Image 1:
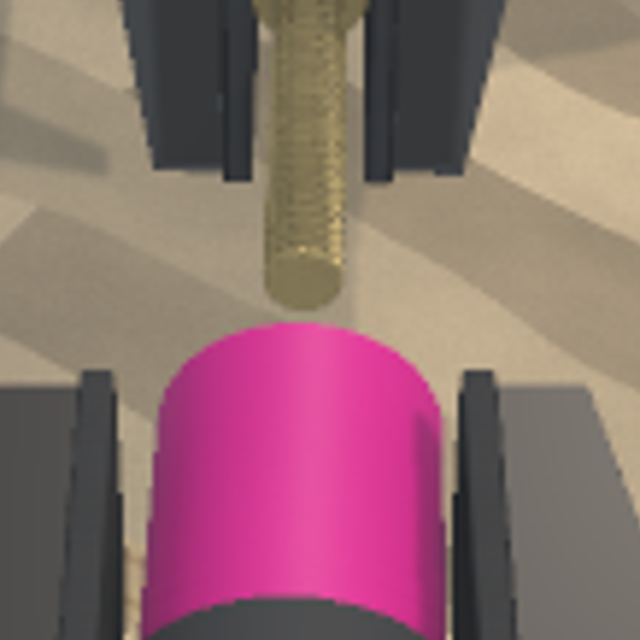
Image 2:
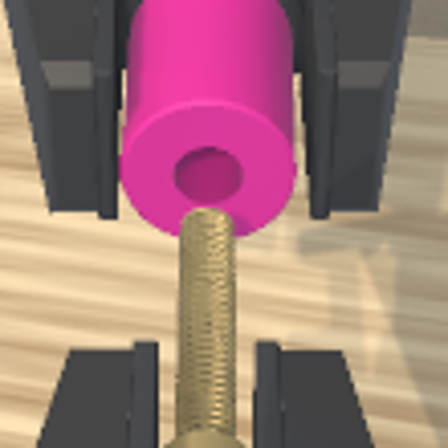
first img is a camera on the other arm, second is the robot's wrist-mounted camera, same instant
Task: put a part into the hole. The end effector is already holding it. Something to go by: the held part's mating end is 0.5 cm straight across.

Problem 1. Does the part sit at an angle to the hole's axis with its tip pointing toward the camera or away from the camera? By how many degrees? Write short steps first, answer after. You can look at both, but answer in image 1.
Tip at (303, 282)
20 mm back along its center line: (308, 84)
If it were straight, that would be at (310, 84)
The difference has a component of 0.1 px away from the camera
At about 12.61 px/mm, that's 0.1 / 12.61 = 0.0 mm
Its back end leans asin(0.0 / 20) = 0° that way
Answer: 0°

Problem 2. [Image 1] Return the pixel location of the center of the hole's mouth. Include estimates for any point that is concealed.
(299, 426)

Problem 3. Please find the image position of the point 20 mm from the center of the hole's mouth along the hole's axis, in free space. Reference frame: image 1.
(307, 210)

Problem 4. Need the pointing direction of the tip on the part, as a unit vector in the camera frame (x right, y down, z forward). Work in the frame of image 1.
[-0.02, 0.69, -0.72]

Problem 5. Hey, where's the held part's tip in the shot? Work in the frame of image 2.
(207, 227)

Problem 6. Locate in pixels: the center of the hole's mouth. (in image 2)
(208, 175)

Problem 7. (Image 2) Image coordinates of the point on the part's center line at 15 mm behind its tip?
(206, 339)

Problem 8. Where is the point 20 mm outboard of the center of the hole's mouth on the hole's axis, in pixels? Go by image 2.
(205, 317)

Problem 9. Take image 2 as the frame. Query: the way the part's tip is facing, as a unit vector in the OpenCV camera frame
[0.00, -0.72, 0.70]

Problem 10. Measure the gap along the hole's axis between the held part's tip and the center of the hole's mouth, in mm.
10.3

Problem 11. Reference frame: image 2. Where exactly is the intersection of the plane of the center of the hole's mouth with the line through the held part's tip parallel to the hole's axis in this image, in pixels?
(208, 156)

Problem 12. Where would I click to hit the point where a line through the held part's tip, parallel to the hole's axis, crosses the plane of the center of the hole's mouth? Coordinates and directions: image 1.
(299, 399)

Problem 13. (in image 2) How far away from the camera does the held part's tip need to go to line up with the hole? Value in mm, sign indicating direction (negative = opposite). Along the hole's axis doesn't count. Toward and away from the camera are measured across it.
2.2

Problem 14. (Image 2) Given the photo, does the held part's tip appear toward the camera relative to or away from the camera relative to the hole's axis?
Toward

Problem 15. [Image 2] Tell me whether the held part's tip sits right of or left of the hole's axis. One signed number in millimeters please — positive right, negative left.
0.0
